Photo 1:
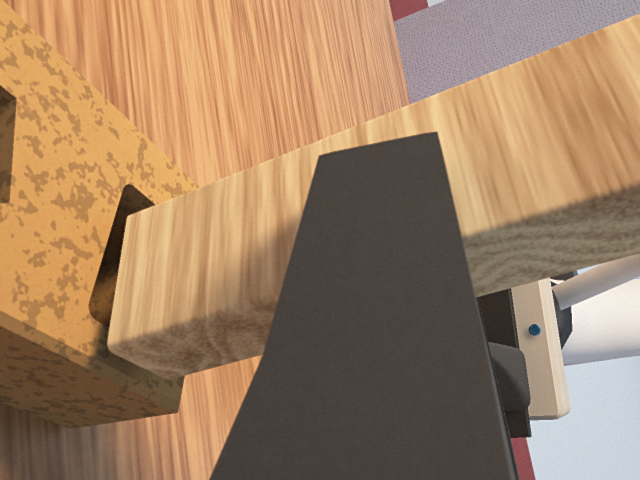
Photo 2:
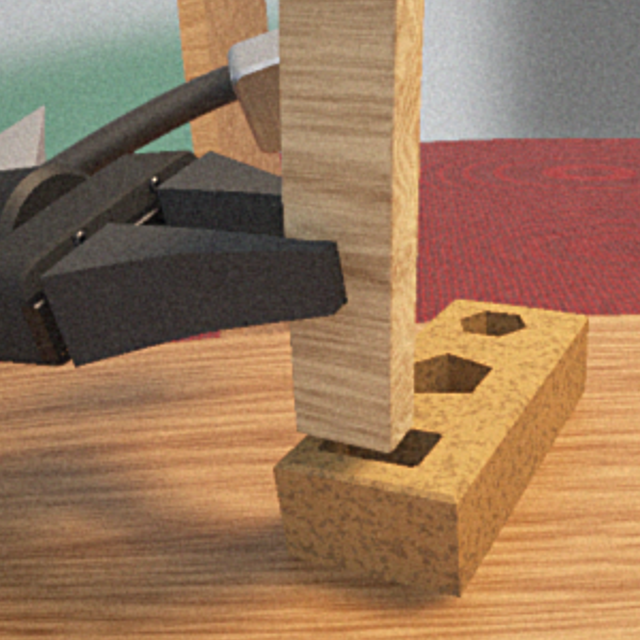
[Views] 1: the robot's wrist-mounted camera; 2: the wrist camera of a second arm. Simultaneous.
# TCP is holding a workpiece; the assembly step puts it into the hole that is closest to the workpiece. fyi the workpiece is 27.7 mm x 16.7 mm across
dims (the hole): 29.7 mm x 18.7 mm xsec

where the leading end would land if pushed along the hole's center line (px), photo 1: [134, 299]

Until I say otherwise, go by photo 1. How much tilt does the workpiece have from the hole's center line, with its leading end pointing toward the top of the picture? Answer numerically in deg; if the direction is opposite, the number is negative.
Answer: -3

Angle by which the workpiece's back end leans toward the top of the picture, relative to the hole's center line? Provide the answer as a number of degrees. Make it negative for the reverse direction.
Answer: 3
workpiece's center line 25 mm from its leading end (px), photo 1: [266, 257]
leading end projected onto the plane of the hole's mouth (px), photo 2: [356, 437]

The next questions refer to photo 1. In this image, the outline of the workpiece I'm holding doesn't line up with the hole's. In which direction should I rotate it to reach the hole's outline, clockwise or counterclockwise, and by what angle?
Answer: Clockwise, 3°.

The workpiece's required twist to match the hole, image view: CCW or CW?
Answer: CW
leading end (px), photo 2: [354, 426]
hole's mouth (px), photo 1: [142, 266]
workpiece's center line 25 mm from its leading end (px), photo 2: [352, 342]

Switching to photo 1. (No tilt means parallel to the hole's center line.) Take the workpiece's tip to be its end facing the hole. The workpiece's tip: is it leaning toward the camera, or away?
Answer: toward

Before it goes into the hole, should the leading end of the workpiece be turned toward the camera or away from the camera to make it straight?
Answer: away
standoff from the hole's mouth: 3.6 mm
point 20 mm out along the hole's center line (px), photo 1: [226, 242]
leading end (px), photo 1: [149, 296]

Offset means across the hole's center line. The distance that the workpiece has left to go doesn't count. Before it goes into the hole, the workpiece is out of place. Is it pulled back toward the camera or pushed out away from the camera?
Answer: Pulled back
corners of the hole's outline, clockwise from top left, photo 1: [125, 179], [185, 230], [159, 356], [85, 314]
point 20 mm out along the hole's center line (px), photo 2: [374, 374]
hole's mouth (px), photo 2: [380, 441]
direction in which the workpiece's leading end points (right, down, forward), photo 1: [-0.89, 0.30, 0.34]
